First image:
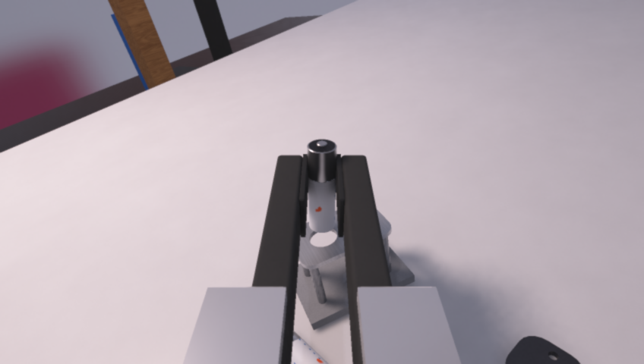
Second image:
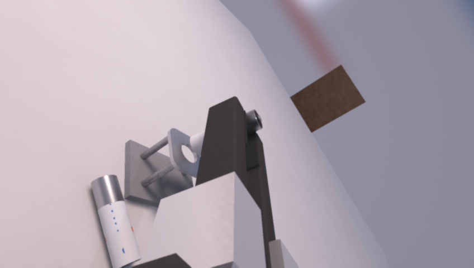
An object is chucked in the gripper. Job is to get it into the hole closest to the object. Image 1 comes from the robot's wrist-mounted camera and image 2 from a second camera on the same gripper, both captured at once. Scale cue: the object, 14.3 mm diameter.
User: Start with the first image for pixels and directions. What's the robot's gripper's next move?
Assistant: Tilt the object's rear end 10° left, pivoting on its tip. Move the object 1.0 mm left and 5.2 mm towards the camera. Then guide it straight in.
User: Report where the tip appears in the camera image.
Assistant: [322, 224]
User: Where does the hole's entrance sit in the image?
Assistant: [323, 236]
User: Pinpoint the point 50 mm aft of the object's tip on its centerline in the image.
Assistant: [322, 145]
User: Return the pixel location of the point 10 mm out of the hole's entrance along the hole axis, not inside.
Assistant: [319, 223]
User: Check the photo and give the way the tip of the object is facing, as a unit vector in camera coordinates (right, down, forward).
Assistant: [0.00, 0.83, 0.56]
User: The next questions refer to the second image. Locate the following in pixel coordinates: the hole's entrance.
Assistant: [189, 152]
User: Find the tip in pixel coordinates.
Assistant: [194, 145]
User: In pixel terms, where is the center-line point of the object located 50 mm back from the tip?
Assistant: [258, 118]
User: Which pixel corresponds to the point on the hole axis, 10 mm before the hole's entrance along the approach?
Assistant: [200, 145]
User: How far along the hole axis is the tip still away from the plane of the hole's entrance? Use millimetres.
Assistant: 4.1 mm
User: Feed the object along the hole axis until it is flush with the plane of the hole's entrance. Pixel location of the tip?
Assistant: [190, 148]
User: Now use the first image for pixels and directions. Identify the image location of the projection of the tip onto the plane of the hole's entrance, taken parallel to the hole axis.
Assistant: [323, 230]
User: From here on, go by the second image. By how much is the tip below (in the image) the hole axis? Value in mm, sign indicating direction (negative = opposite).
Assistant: -2.1
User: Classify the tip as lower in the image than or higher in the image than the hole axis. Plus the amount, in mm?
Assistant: Higher, 2.1 mm
